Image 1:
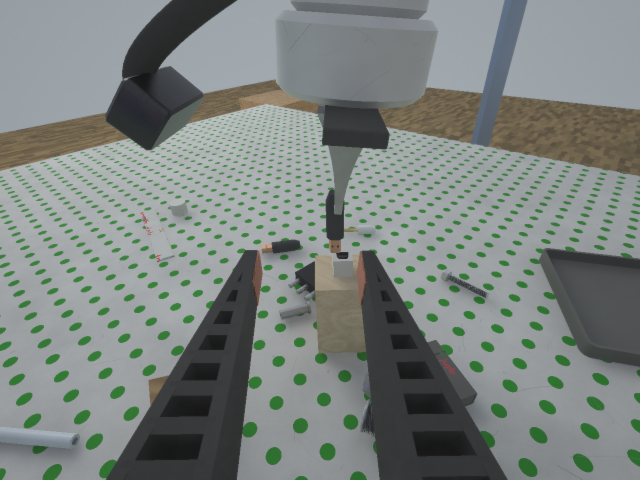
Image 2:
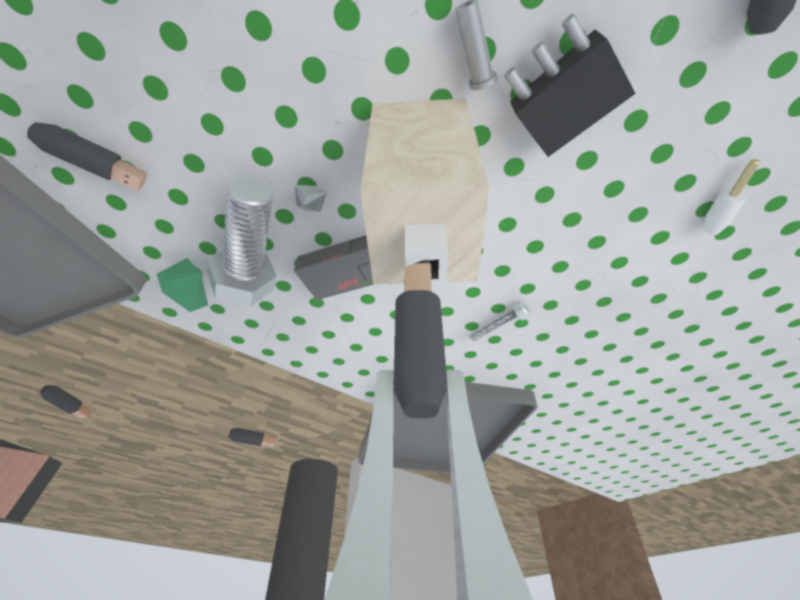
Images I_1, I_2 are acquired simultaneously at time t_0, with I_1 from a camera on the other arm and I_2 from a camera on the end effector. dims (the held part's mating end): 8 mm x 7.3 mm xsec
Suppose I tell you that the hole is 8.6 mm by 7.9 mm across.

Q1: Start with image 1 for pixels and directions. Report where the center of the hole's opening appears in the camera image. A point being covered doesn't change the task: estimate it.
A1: (342, 255)
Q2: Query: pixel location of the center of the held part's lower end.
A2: (335, 250)
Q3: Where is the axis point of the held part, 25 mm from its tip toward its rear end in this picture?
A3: (335, 218)
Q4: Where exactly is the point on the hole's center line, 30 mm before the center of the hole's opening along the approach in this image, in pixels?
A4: (342, 218)
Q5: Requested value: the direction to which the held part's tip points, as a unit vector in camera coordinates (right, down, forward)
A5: [0.03, 0.82, 0.57]
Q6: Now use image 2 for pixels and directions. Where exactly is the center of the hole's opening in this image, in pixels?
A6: (426, 269)
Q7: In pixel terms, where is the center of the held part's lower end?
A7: (416, 273)
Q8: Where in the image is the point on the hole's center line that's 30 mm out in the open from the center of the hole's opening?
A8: (430, 348)
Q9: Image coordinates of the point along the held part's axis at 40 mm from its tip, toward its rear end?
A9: (420, 396)
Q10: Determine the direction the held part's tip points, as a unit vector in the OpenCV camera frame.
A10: [0.01, -0.73, 0.69]
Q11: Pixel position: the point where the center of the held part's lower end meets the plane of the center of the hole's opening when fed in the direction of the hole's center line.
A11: (416, 257)
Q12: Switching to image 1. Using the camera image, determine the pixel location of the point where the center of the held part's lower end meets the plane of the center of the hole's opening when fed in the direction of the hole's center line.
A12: (335, 258)
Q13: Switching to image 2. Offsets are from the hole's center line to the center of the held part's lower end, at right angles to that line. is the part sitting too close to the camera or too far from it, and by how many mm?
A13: too close to the camera, 5.3 mm
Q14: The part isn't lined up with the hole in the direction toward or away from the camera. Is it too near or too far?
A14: Too near
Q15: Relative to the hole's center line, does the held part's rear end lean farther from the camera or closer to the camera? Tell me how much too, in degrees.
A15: 0°
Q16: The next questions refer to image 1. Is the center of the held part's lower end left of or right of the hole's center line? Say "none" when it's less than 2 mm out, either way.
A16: left
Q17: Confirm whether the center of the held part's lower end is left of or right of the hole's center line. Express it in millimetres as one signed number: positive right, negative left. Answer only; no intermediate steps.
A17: -5.0
